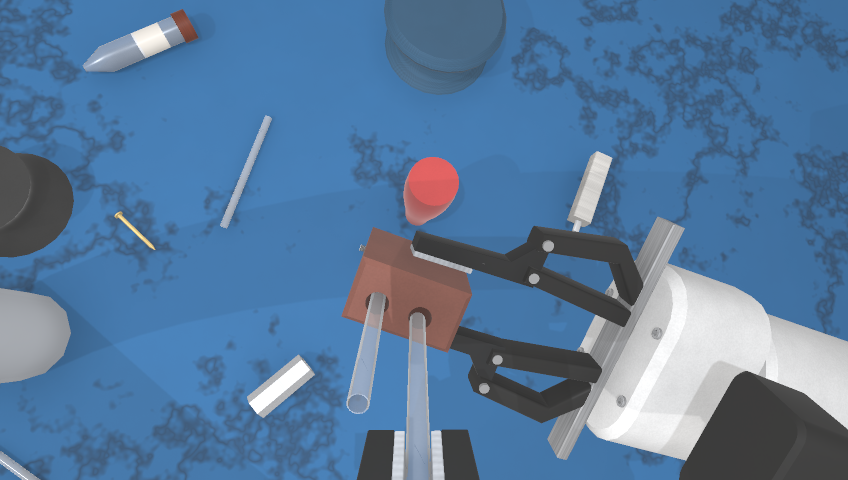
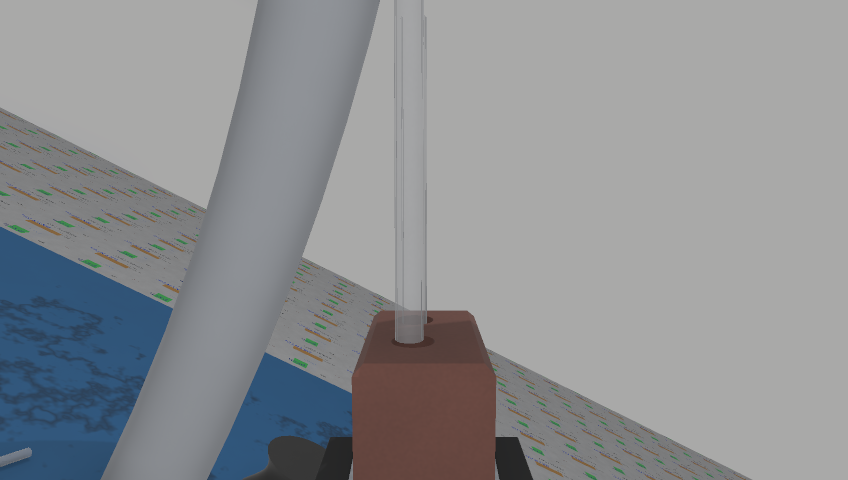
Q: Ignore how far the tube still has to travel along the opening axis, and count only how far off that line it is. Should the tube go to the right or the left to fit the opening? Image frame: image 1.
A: It should go to the right.

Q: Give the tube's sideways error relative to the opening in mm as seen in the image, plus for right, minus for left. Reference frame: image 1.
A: -0.9 mm

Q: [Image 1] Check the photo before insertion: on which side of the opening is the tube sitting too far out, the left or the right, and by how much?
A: The left, 0.9 mm
